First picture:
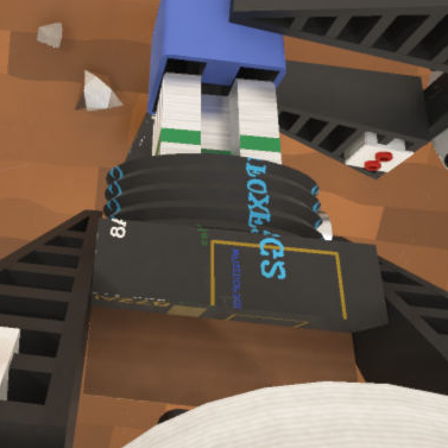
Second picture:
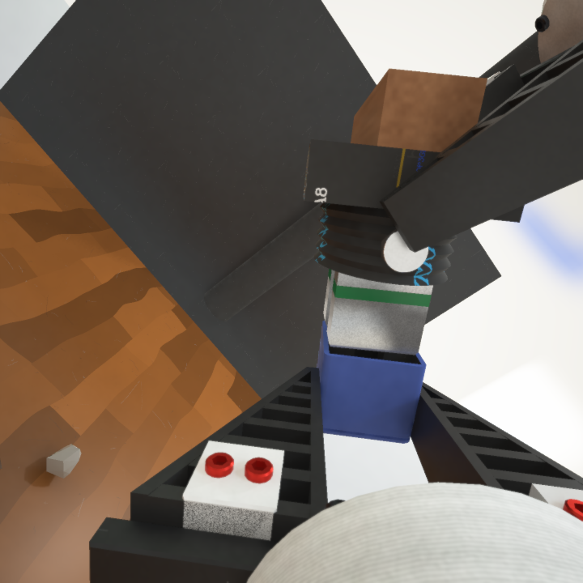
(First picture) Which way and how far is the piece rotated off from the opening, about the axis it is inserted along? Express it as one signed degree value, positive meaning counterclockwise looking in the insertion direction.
+3°

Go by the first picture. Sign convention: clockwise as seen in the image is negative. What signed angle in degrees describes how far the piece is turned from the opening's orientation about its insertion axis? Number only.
3

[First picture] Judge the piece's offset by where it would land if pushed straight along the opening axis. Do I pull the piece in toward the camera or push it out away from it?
Pull it in toward the camera, 2 mm.
